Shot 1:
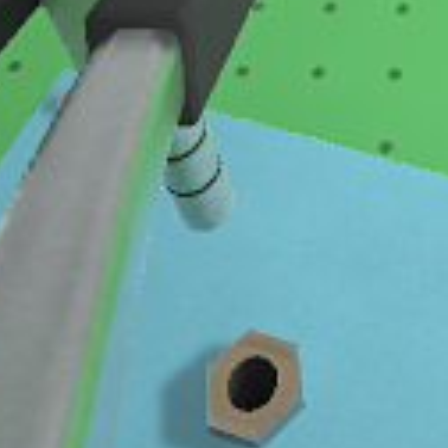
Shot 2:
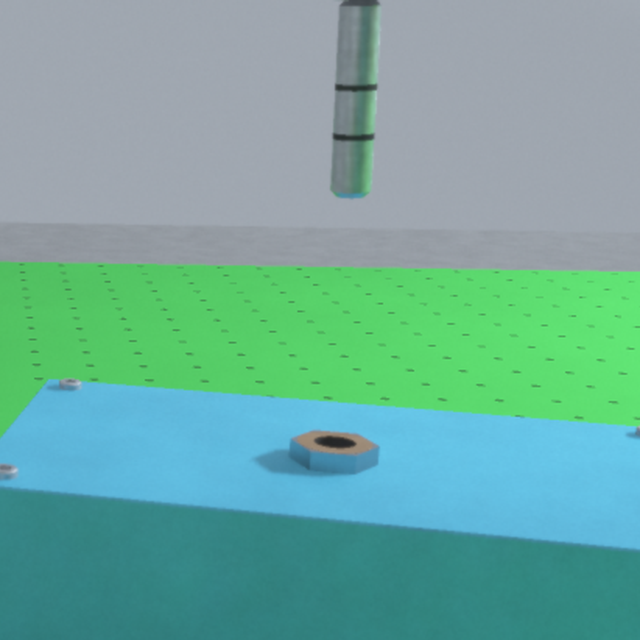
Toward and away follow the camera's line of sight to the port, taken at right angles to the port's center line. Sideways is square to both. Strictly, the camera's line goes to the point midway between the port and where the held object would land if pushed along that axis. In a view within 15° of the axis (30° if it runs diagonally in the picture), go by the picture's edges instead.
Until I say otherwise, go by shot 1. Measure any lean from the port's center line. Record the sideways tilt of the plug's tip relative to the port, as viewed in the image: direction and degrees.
Right, 3°
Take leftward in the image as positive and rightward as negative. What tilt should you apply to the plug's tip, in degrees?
3°
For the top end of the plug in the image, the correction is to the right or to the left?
right
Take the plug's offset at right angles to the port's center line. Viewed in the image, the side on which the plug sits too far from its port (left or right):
Right
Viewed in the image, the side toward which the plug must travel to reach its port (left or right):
Left
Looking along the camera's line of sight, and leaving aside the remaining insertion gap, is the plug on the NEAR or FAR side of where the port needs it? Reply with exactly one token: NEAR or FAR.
FAR
